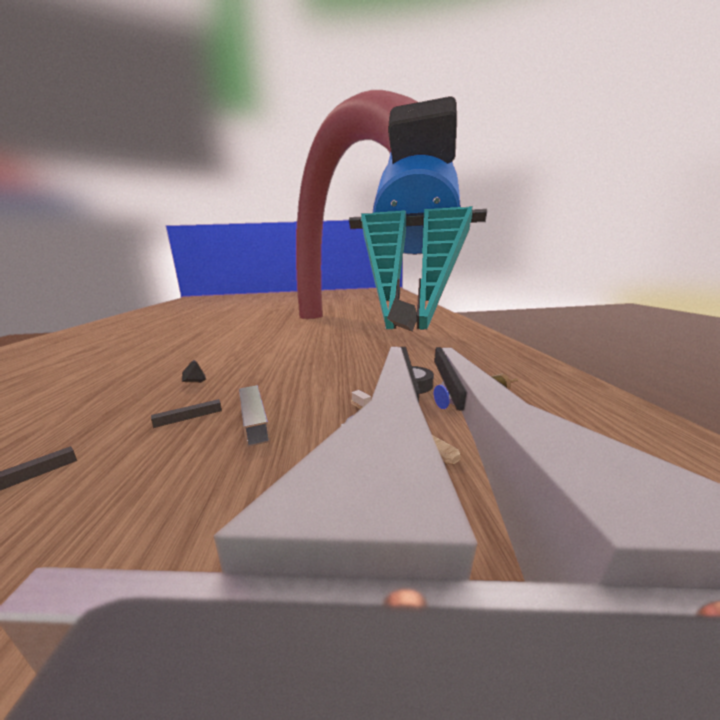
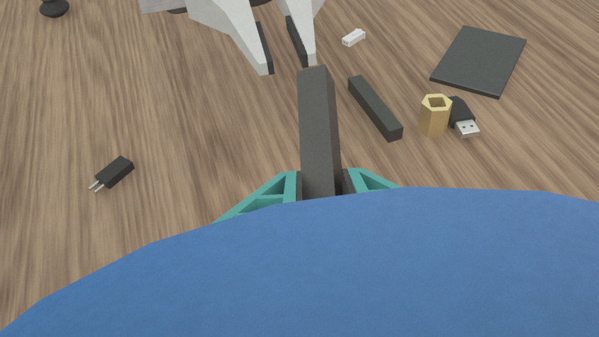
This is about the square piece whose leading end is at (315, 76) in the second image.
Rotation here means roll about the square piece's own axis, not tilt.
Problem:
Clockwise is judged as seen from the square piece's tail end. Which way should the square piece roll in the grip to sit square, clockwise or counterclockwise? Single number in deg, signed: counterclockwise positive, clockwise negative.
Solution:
-19
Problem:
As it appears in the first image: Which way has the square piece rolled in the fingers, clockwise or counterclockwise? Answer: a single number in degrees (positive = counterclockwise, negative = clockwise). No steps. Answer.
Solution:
-19
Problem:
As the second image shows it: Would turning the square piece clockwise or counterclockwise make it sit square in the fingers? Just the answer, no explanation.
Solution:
clockwise
